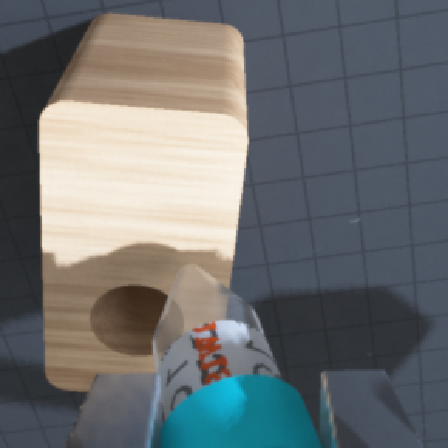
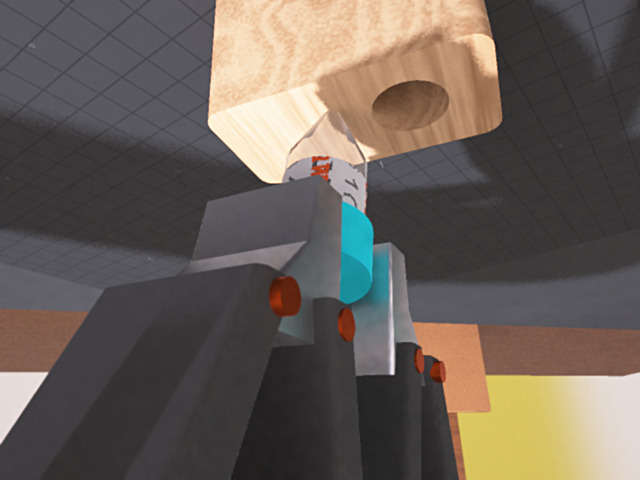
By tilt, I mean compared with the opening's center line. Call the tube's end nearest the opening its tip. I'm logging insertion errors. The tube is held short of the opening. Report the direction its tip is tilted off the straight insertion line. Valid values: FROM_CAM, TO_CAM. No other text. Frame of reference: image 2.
FROM_CAM
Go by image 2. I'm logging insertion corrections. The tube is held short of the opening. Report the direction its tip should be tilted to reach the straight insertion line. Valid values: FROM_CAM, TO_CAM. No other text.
TO_CAM
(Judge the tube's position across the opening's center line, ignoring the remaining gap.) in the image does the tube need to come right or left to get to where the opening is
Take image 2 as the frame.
right
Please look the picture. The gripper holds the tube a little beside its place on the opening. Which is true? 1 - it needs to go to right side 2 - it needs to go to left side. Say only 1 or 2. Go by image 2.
1
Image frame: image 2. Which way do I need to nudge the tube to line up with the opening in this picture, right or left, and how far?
Right, 18.4 mm
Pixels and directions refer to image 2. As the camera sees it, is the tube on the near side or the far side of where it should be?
the near side
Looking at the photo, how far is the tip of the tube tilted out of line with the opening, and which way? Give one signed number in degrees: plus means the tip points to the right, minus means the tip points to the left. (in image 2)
5°
